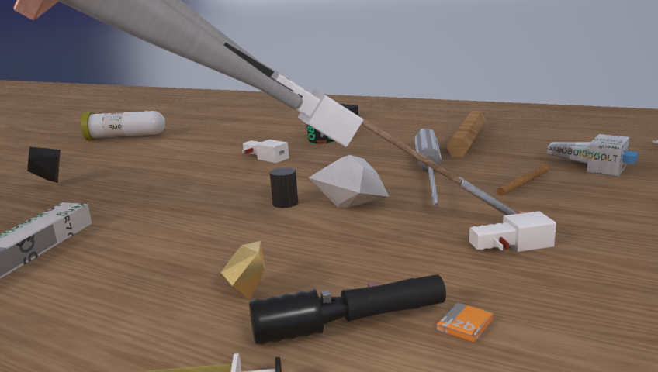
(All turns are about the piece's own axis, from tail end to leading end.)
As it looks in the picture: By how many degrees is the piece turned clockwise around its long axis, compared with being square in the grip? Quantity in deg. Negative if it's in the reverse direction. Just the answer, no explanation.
-9
